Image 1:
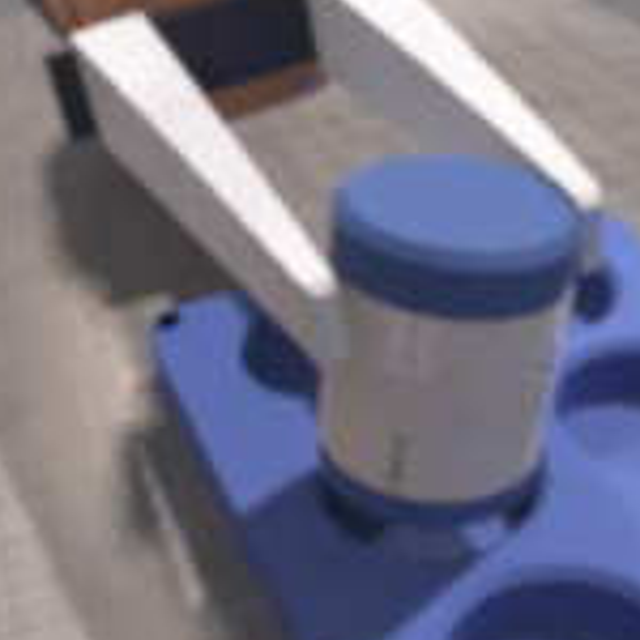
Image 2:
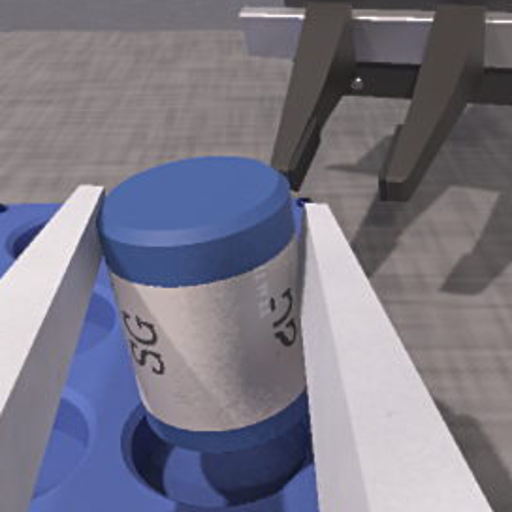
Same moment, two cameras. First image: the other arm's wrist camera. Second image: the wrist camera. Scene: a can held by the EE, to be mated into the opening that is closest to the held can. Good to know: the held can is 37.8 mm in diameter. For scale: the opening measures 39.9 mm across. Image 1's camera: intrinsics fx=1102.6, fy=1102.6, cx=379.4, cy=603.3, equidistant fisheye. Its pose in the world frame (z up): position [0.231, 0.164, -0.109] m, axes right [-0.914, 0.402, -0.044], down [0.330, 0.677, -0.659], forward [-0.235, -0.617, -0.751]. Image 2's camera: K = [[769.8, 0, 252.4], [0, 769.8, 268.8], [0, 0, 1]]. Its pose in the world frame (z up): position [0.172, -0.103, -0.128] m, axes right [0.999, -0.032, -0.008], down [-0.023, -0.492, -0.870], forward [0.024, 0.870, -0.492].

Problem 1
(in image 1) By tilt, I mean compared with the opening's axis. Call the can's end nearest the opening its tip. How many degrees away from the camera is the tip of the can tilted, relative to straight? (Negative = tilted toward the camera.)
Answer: -3°
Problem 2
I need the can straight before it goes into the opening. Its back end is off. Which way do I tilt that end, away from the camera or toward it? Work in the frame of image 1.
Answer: Toward the camera.
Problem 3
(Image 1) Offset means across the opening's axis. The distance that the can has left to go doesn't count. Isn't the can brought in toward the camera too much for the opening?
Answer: Yes
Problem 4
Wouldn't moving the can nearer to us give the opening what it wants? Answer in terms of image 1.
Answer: No
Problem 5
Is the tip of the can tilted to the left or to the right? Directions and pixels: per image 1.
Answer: The tip is tilted to the left.
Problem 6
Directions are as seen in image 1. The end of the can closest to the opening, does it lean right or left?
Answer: It leans left.
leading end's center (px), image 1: [425, 464]
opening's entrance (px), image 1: [429, 473]
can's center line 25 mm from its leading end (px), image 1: [440, 344]
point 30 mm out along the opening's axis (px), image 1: [427, 338]
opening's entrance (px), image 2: [219, 432]
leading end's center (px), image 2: [230, 399]
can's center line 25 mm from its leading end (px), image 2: [212, 305]
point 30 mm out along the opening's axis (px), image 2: [215, 320]
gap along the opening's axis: 6.2 mm
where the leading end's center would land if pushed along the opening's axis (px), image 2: [231, 421]
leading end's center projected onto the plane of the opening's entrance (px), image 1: [425, 490]
